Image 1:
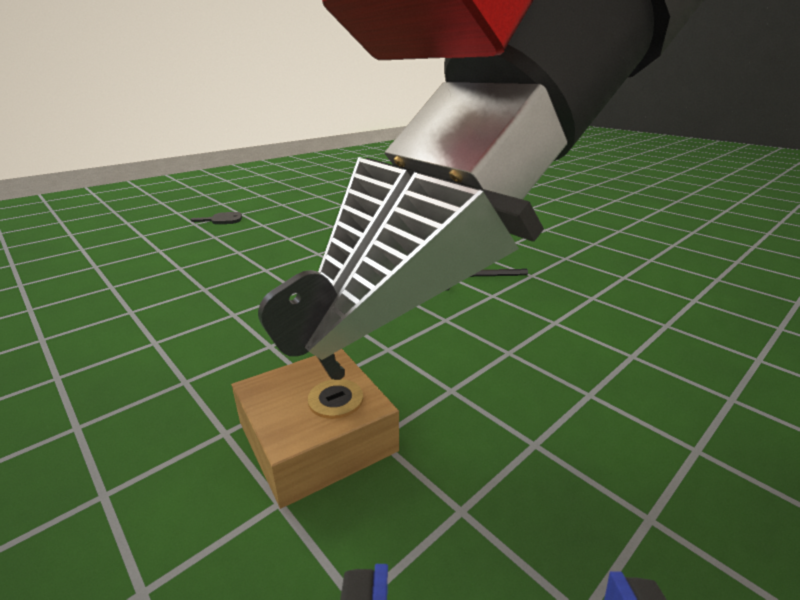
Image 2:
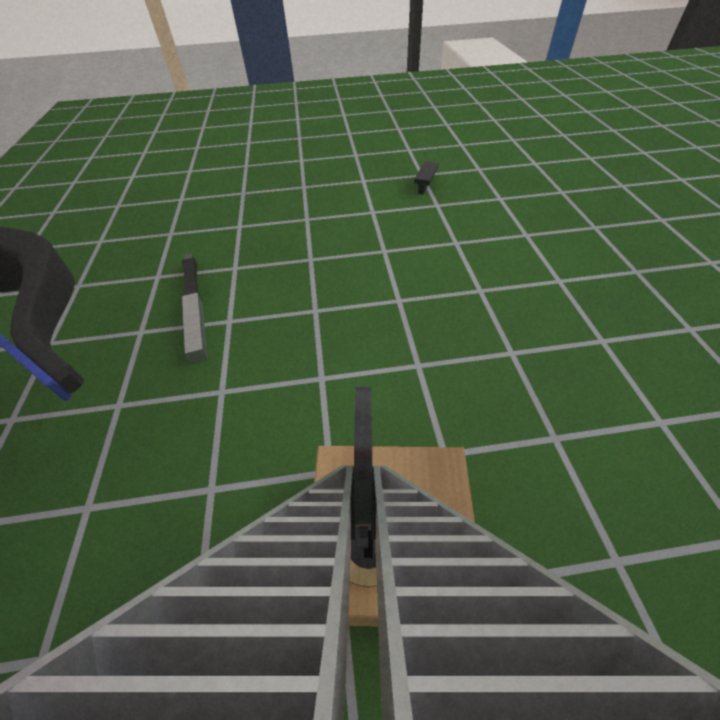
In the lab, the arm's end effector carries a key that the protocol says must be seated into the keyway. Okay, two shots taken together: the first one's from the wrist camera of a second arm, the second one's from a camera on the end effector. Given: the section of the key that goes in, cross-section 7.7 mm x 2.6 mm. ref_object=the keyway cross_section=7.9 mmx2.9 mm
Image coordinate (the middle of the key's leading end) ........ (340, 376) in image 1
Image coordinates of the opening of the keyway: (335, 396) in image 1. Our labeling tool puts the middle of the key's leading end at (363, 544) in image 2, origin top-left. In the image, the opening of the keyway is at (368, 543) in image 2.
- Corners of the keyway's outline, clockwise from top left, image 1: (325, 397), (342, 390), (345, 394), (328, 401)
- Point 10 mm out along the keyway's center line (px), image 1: (333, 376)
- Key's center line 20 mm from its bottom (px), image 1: (320, 342)
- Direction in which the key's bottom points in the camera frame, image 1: [0.31, 0.74, 0.60]
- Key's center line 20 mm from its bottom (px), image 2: (363, 495)
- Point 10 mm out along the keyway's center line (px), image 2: (367, 534)
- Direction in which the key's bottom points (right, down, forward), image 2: [0.00, 0.86, 0.50]
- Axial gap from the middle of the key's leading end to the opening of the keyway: 9.7 mm
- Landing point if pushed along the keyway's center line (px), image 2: (364, 552)
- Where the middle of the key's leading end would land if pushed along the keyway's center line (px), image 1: (342, 395)
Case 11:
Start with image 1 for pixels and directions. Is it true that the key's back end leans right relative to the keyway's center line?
No
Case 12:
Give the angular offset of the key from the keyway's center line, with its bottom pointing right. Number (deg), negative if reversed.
+19
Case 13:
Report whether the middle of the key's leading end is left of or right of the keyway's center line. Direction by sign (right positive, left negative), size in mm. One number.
+2.7
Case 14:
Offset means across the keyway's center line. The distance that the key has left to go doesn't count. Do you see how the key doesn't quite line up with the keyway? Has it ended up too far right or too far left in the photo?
It's ended up too far right.
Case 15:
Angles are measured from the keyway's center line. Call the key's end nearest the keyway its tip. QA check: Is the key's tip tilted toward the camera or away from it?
The tip is tilted 7° away from the camera.
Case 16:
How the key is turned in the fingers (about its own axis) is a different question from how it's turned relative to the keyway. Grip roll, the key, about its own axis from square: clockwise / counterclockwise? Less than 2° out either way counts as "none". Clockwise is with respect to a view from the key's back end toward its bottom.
none
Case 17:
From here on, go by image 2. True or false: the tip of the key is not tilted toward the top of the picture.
True
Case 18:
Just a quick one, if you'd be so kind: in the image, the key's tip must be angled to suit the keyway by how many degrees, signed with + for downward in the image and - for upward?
-20°
